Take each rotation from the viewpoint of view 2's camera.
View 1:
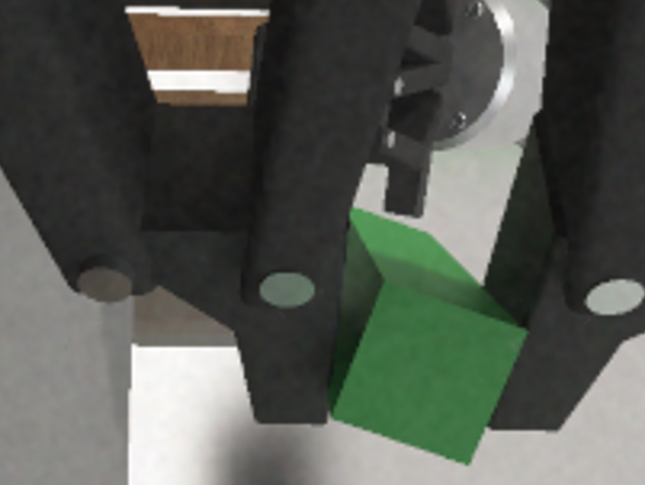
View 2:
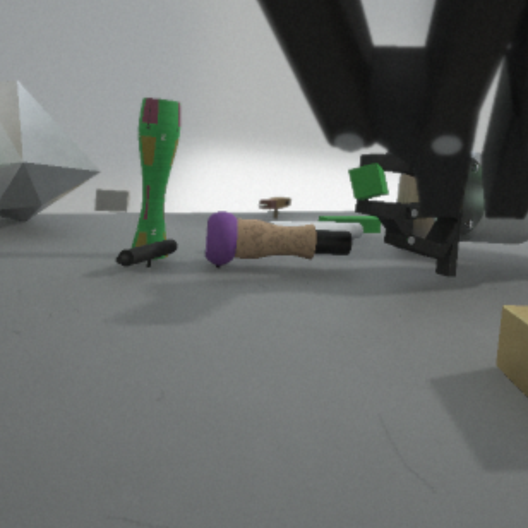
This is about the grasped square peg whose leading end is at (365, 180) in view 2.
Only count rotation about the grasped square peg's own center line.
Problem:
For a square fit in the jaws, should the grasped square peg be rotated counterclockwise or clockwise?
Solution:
Clockwise

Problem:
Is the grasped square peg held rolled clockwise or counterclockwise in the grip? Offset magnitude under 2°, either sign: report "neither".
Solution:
Counterclockwise

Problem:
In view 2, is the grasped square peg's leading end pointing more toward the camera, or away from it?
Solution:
Toward
